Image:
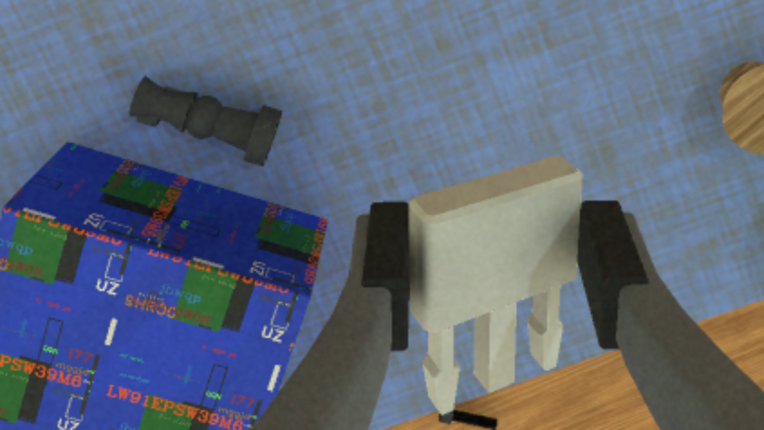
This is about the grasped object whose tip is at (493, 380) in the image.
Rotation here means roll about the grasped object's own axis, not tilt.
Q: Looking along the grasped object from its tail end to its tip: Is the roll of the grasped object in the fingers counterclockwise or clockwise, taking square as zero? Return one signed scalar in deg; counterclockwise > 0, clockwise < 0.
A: +27
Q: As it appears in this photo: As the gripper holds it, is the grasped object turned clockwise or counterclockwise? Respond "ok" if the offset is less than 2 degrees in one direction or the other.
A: counterclockwise
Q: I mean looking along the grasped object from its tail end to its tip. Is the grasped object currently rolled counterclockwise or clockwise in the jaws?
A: counterclockwise
